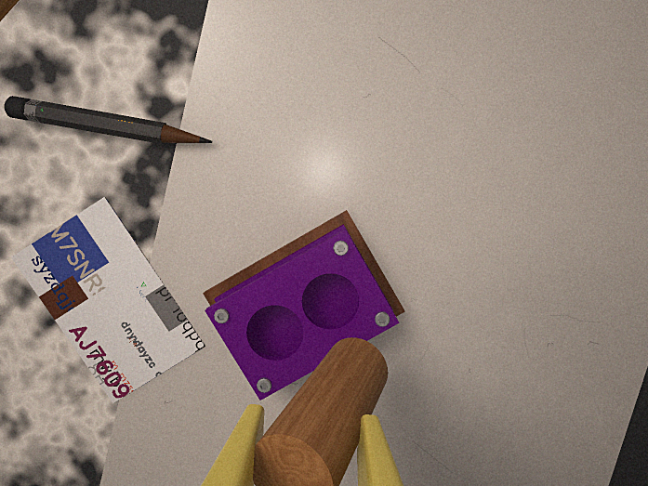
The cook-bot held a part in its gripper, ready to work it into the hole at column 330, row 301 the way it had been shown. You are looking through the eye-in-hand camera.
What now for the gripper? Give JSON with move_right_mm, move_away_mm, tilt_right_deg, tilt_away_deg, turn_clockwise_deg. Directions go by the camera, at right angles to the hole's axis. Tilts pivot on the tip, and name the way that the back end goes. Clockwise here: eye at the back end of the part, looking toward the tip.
{"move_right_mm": -7.5, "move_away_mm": -17.9, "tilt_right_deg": 22, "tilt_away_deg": -2, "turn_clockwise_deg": 0}

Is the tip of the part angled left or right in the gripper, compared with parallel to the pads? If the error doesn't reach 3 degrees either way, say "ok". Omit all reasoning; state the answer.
right
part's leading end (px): (357, 367)
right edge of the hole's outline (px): (358, 298)
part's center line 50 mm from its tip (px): (302, 457)
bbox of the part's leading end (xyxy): [327, 337, 387, 396]
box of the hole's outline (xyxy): [302, 273, 358, 329]
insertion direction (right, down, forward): [0.00, -0.09, 1.00]
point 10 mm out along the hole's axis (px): (330, 308)
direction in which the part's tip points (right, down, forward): [0.36, -0.15, 0.92]
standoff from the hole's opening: 27 mm
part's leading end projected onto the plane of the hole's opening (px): (352, 339)
